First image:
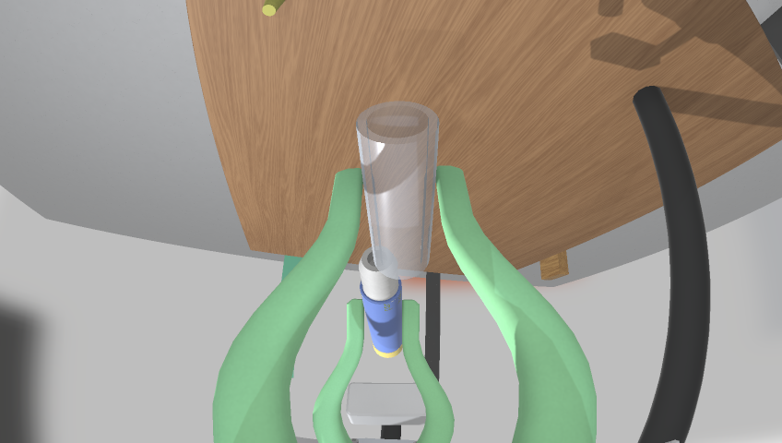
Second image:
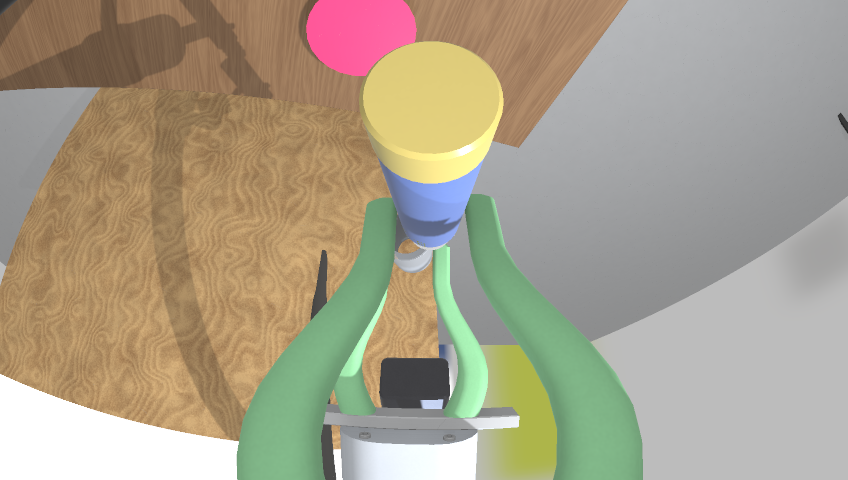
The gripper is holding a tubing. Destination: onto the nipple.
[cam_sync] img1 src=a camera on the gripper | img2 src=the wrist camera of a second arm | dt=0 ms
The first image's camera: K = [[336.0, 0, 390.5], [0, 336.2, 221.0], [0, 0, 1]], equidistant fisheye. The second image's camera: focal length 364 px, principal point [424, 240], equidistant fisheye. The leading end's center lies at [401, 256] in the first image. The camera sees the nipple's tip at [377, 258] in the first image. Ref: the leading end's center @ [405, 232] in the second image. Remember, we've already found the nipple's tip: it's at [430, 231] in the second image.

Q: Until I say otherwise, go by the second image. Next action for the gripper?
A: Shift the tubing 8.6 mm right. Then push it straight on.

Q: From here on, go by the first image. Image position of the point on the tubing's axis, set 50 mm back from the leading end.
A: [398, 135]

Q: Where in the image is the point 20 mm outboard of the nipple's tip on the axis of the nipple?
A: [372, 220]

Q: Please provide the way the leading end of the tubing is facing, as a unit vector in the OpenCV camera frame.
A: [0.04, 0.66, 0.75]

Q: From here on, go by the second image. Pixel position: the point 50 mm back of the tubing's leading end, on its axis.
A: [412, 251]

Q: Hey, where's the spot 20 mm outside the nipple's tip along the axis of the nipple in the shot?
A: [430, 240]

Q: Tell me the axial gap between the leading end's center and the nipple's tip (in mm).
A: 1.1 mm

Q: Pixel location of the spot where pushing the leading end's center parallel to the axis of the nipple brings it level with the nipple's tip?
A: [405, 231]

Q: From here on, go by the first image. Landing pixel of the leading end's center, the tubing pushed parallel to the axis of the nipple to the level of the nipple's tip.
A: [401, 258]
